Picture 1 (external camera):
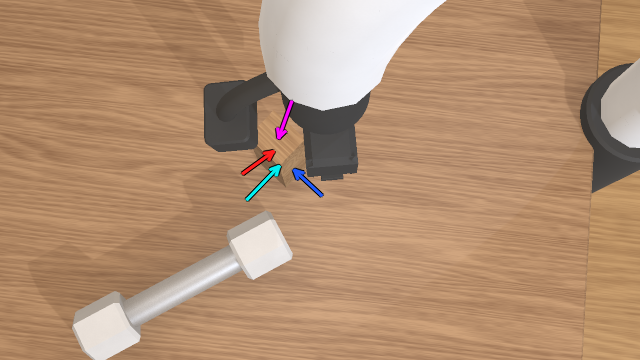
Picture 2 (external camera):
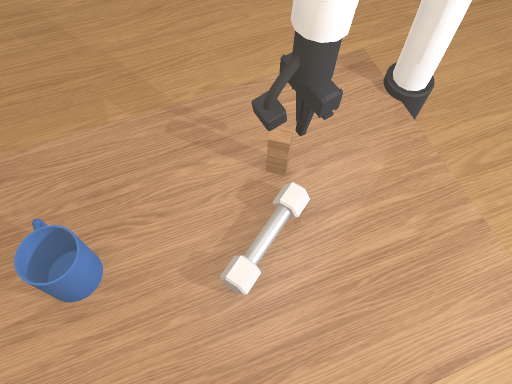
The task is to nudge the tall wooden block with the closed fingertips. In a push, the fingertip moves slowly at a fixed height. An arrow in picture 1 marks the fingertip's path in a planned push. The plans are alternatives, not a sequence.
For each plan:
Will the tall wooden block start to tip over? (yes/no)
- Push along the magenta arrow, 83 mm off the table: yes
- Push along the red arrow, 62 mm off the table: yes
